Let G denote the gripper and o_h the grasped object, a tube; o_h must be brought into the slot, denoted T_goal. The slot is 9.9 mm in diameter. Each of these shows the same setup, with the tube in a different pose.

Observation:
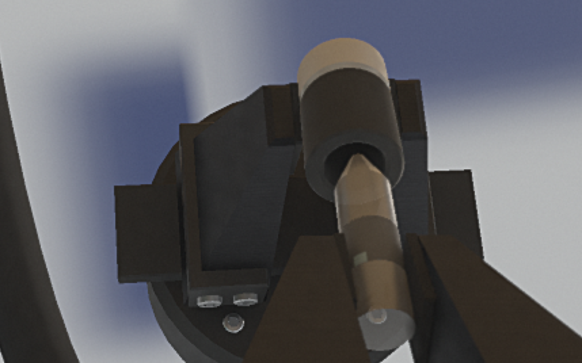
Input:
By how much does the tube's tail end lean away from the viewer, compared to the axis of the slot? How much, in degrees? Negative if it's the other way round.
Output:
0

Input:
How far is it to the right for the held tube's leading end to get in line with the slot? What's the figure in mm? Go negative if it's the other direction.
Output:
-0.6

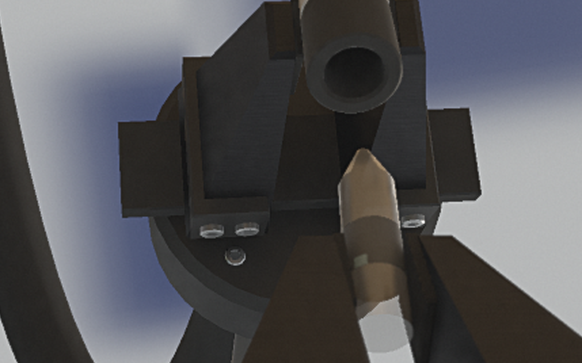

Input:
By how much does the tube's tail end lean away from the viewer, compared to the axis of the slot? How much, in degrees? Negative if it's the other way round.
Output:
3

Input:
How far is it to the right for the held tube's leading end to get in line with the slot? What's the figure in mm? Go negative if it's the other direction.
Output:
0.6

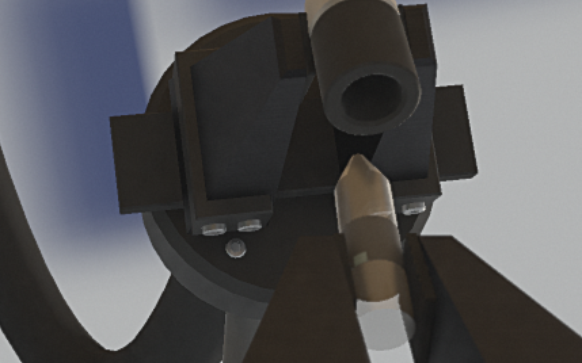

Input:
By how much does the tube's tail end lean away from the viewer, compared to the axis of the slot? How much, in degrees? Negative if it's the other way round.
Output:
-7

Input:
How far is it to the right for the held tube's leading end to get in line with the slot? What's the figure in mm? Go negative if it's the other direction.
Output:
4.3
